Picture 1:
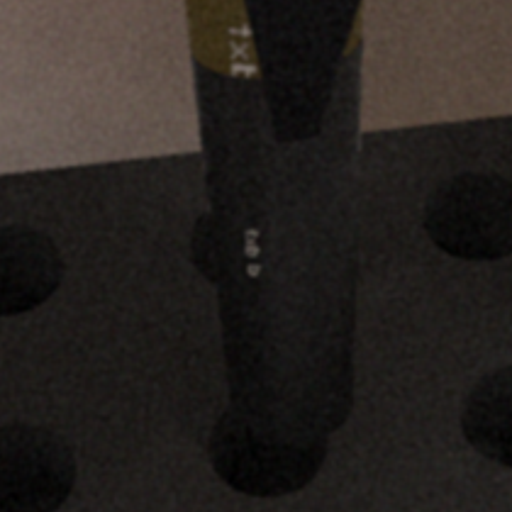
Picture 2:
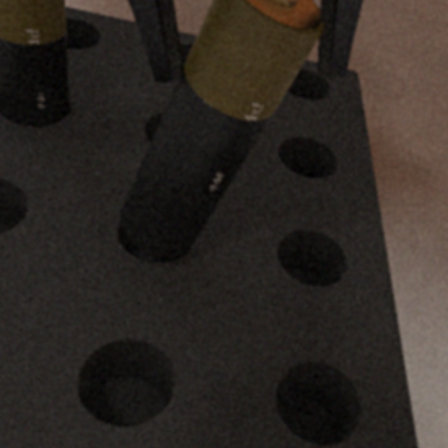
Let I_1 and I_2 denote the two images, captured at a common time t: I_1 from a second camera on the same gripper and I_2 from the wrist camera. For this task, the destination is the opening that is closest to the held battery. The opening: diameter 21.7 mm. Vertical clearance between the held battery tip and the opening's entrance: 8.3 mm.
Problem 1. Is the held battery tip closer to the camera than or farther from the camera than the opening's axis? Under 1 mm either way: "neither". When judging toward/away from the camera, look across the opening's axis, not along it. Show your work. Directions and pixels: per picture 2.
Picture 2: bottom at [159, 225], opening at [157, 232]
Picture 1: bottom at [291, 405], opening at [267, 445]
Let g be the gap along the axis, d the offset away from picture 2's camera, and s the offset to the right in picture 2
s ≈ 0.2 mm
In picture 2 it looks 2.1 mm out along the axis: 0.66 g + 0.75 d = 2.1
In picture 1 it looks 4.4 mm across the axis (right is positive): -0.99 d - 0.12 s = 4.4
Solving: g = 8.3 mm, d = -4.5 mm
Final answer: closer
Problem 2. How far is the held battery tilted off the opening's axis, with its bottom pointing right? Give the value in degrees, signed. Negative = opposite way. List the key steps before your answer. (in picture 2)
Bottom at [159, 225]
50 mm back along its center line: [234, 79]
If it were straight, that would be at [178, 62]
The difference has a component of 58.2 px right
At about 4.92 px/mm, that's 58.2 / 4.92 = 11.8 mm
Its top leans asin(11.8 / 50) = 14° that way, so its bottom points left
Final answer: -14
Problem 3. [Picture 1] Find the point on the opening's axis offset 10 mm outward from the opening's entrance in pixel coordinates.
[266, 403]
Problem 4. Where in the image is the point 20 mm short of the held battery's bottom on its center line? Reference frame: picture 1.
[286, 283]
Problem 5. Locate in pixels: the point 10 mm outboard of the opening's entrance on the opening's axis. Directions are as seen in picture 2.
[160, 208]
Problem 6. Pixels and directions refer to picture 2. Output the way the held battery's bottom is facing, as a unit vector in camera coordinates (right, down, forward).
[-0.47, 0.60, 0.65]
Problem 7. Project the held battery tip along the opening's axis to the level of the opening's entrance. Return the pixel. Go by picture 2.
[156, 244]
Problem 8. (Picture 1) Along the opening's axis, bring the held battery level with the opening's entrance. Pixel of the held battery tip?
[291, 440]
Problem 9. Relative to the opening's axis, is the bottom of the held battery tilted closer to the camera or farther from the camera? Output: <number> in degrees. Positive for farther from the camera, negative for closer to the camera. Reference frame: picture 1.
-14
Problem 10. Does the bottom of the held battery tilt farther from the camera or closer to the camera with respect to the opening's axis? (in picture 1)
closer
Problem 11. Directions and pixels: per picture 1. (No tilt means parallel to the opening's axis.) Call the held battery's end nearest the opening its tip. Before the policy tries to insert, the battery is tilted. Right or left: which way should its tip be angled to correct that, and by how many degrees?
Left, 2 degrees
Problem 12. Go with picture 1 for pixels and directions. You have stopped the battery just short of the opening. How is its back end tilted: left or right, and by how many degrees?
Left, 2°
